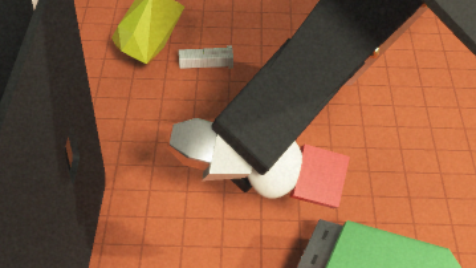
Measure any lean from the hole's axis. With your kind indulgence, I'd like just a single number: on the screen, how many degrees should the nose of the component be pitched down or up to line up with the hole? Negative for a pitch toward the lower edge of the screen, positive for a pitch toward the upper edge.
-13°
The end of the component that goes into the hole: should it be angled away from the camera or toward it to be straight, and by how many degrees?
Away from the camera, 10°
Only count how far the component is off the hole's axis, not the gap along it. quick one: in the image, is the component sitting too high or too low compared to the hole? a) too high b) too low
a
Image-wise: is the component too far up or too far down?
Too far up
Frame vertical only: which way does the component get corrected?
Toward the bottom
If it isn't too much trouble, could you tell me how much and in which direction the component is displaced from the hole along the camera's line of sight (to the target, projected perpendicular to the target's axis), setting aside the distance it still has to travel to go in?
5 mm toward the camera
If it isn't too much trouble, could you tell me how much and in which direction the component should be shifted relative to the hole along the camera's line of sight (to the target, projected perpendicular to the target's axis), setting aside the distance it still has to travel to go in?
5 mm away from the camera
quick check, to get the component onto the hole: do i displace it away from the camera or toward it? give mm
away from the camera, 5 mm
